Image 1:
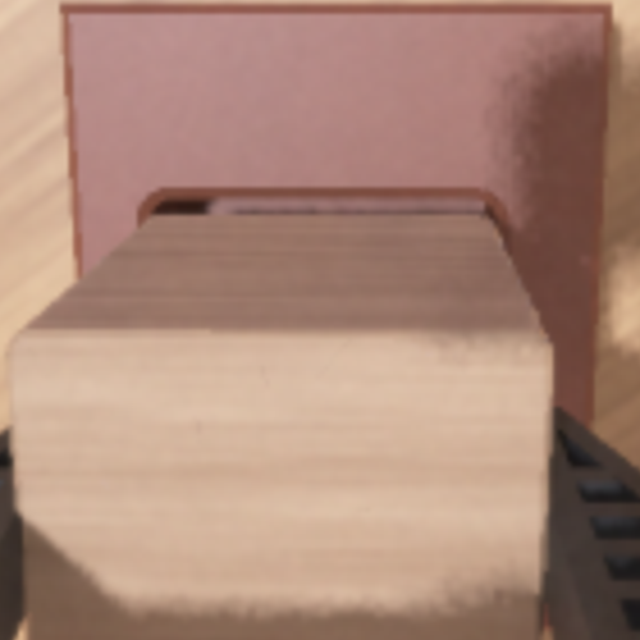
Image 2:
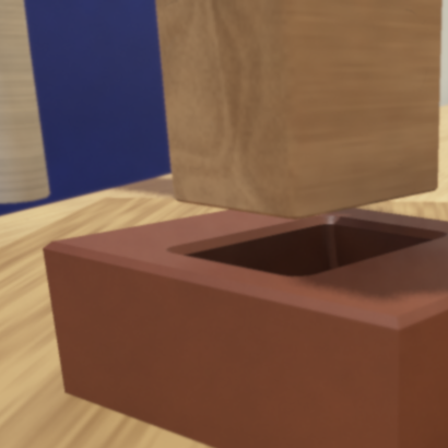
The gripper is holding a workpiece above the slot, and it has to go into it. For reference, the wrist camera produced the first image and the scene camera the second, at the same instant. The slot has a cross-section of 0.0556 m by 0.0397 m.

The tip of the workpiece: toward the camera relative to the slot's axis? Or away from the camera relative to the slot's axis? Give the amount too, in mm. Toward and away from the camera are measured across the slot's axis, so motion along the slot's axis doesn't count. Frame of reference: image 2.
0.0 mm
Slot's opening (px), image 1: (323, 324)
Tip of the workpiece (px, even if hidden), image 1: (320, 337)
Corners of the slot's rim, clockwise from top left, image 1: (147, 200), (497, 201), (491, 442), (157, 440)
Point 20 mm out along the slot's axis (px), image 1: (317, 350)
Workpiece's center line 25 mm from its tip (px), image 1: (312, 373)
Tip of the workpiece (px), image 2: (313, 195)
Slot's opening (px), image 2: (314, 241)
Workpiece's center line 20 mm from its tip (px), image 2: (310, 106)
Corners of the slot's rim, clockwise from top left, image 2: (168, 249), (326, 215), (445, 233), (298, 275)
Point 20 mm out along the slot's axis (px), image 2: (312, 156)
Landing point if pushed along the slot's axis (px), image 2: (314, 241)
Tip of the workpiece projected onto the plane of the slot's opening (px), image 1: (323, 324)

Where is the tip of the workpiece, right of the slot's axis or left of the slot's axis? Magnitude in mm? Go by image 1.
0.0 mm
